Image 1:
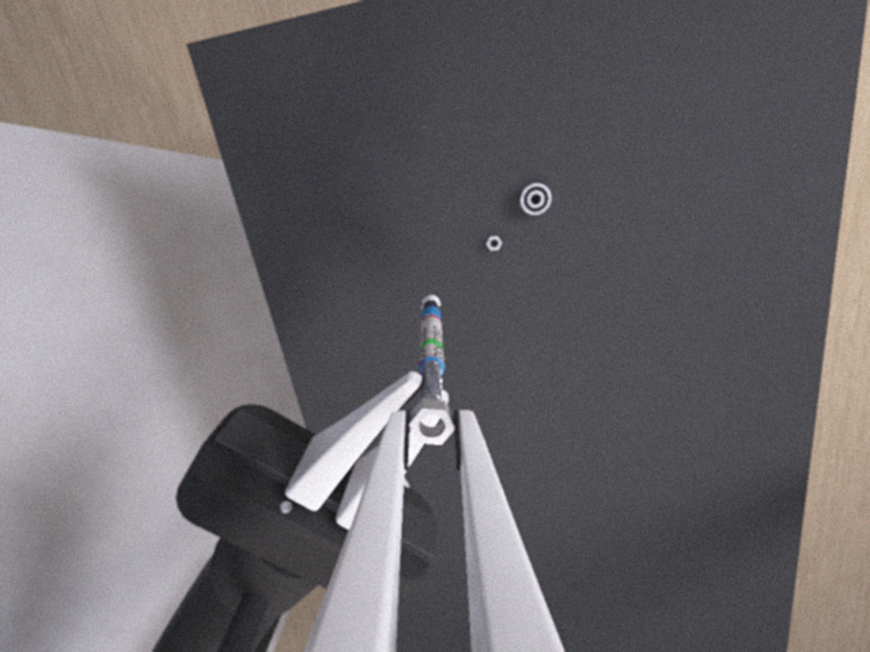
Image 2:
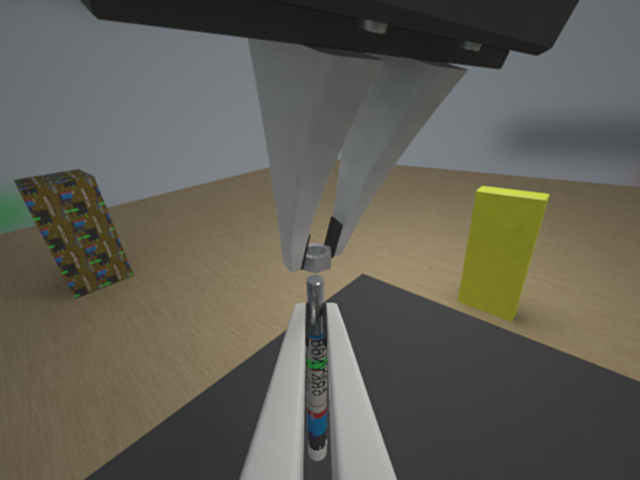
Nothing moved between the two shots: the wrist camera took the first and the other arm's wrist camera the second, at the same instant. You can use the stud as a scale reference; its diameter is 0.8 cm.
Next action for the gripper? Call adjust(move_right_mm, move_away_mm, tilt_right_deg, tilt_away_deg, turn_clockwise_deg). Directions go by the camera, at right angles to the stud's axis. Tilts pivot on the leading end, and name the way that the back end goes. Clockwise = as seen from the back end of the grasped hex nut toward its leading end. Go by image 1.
adjust(0.0, 0.0, 0, 0, 0)
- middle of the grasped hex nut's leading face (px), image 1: (431, 415)
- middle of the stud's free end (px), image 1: (431, 404)
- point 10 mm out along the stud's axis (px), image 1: (431, 419)
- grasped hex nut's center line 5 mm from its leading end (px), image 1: (431, 423)
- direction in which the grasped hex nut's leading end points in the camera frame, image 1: [0.00, -0.34, 0.94]
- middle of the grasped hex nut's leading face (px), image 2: (315, 264)
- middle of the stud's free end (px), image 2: (315, 279)
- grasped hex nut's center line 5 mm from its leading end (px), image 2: (315, 254)
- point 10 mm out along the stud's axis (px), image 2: (315, 258)
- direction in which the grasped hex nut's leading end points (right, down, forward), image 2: [0.01, 0.91, 0.42]
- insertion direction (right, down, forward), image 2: [0.01, 0.91, 0.42]
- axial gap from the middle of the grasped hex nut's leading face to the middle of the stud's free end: 7 mm
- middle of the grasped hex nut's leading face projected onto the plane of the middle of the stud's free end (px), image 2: (315, 279)
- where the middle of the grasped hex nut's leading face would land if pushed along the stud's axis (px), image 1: (431, 404)
